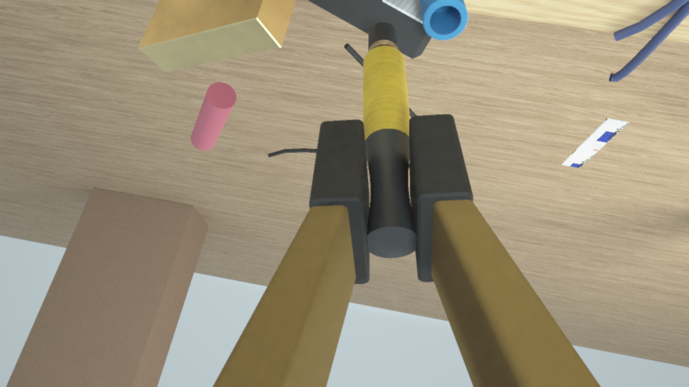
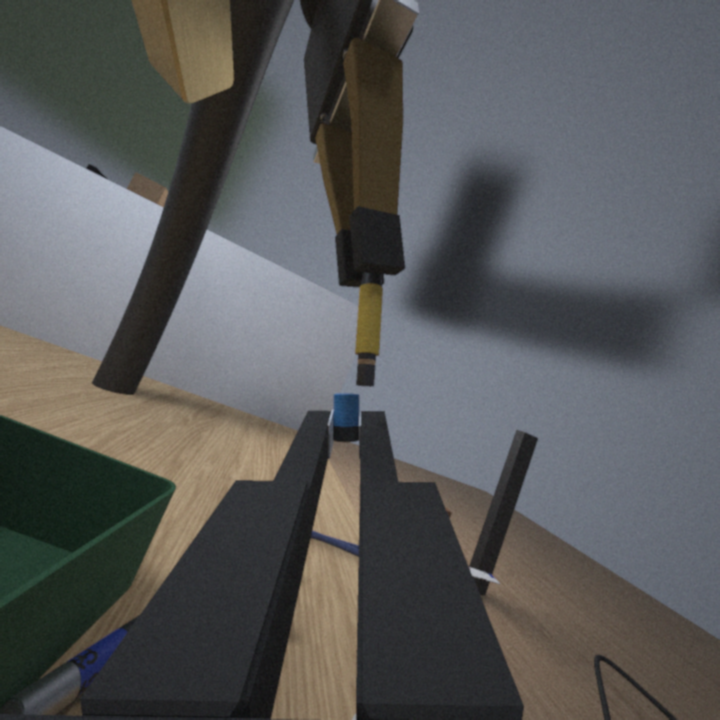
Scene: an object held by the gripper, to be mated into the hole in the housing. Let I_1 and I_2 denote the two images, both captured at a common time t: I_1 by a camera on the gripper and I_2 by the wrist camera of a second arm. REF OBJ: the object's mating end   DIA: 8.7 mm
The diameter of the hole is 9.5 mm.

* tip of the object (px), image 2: (365, 385)
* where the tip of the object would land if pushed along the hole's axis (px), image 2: (365, 393)
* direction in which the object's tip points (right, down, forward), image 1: [0.03, -0.76, 0.65]
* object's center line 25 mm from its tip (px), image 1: (384, 84)
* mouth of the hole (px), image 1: (445, 20)

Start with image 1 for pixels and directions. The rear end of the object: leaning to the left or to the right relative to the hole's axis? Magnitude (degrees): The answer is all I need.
left, 1°
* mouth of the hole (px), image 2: (346, 394)
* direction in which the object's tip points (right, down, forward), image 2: [-0.07, 0.98, -0.17]
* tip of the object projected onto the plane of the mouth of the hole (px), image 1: (382, 28)
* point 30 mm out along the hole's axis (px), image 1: (458, 74)
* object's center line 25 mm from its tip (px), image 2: (368, 334)

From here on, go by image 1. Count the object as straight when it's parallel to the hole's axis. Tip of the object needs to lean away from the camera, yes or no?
Yes
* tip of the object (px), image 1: (382, 34)
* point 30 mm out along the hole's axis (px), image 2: (347, 338)

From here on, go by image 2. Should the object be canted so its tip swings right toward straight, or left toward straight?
Right

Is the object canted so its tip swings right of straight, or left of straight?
Left
